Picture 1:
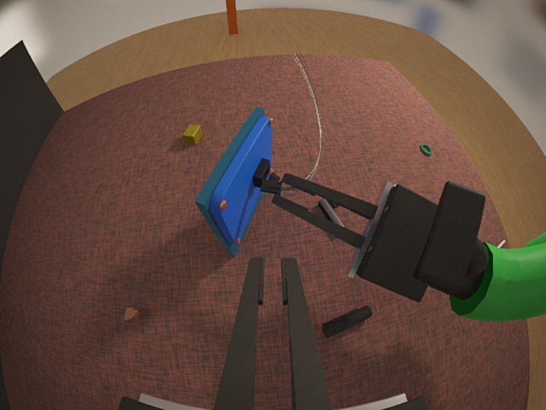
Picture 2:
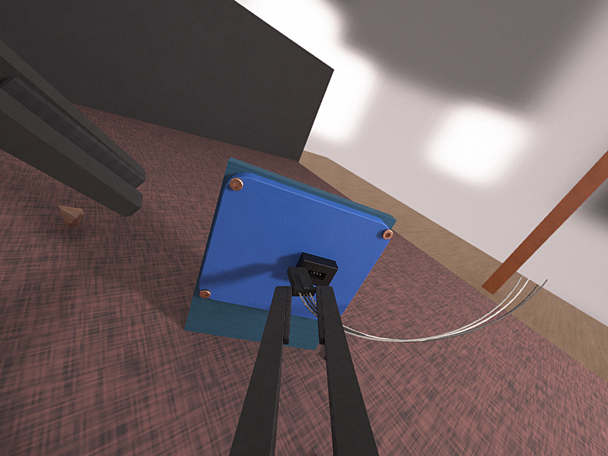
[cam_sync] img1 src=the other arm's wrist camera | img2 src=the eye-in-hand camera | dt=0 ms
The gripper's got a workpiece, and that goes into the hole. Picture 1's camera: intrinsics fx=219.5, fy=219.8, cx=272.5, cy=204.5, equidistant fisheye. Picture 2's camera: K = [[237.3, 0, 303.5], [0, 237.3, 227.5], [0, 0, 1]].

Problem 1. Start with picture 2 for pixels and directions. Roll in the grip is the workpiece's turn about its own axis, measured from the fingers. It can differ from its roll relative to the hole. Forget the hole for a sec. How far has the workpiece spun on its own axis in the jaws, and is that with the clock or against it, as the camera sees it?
17.2 degrees with the clock

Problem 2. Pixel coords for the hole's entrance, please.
(316, 275)

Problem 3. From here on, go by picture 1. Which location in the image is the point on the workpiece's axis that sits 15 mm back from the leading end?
(277, 187)

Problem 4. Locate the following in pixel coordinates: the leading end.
(261, 185)

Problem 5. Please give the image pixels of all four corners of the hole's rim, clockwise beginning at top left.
(268, 168), (268, 171), (263, 180), (263, 177)

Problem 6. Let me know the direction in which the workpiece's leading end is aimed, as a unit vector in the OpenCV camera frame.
[-0.98, -0.17, 0.07]

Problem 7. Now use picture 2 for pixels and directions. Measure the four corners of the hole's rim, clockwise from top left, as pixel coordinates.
(309, 269), (326, 274), (323, 280), (305, 276)

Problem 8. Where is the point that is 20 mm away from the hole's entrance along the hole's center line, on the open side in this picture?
(322, 299)

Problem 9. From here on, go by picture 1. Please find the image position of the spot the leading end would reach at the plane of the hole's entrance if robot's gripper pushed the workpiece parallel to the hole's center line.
(260, 185)

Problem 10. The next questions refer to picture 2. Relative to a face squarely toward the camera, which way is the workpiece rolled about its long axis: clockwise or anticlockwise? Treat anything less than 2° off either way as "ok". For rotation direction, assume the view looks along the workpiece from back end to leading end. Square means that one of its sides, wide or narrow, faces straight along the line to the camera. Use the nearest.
Clockwise

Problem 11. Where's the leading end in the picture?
(296, 269)

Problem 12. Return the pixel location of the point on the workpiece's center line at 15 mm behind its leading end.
(303, 288)

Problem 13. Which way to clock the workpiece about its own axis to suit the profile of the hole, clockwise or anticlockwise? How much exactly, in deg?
Clockwise, 5.9°

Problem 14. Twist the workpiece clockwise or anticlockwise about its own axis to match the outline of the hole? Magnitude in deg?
Clockwise, 5.9°

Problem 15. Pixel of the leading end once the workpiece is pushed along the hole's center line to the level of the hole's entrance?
(296, 268)

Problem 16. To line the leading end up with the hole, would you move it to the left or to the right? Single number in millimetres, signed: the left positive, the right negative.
-11.1

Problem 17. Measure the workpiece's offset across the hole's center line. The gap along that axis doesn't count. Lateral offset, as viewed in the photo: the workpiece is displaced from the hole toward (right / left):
Left

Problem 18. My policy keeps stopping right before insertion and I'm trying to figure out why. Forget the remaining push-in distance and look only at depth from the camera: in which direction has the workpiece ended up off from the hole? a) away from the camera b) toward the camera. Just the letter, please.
b

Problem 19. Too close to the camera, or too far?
Too close.

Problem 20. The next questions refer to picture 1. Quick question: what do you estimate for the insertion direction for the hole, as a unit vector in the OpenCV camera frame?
[-0.94, -0.31, 0.16]

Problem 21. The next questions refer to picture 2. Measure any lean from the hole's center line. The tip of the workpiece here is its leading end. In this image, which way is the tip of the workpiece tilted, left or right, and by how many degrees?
Left, 8.3 degrees

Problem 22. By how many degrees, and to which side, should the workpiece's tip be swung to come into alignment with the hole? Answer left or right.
8.3 degrees, right

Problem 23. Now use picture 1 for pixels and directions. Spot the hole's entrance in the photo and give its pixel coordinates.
(265, 174)
